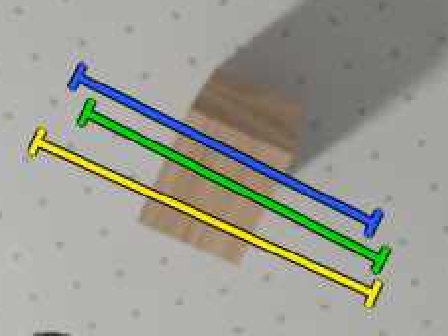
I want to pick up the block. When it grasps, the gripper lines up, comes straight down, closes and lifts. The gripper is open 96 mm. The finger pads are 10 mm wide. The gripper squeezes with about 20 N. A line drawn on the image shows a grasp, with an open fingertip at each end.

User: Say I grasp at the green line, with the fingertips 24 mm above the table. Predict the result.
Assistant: It's held firmly, and lifts cleanly.
